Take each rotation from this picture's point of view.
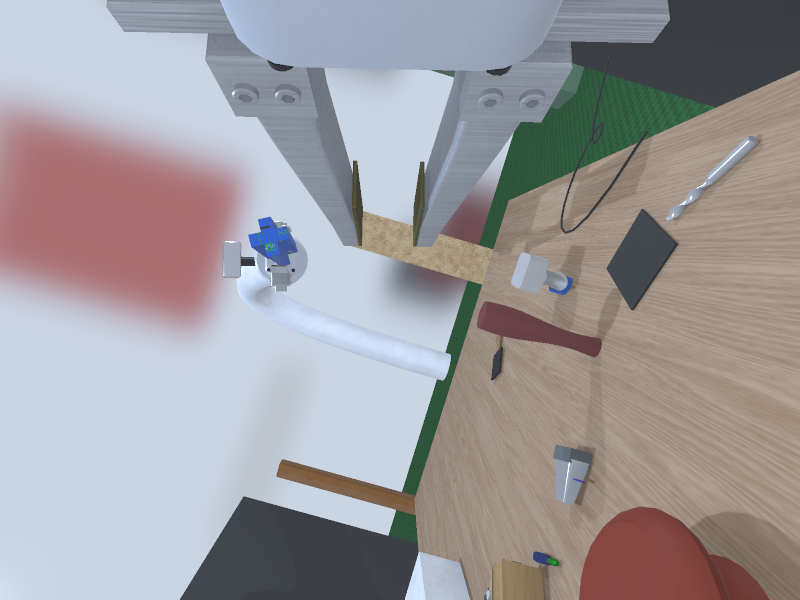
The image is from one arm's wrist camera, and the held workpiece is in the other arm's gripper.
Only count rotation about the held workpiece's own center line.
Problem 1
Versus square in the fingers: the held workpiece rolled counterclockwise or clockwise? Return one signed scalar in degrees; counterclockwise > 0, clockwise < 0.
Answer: 14
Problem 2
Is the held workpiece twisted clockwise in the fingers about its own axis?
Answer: No
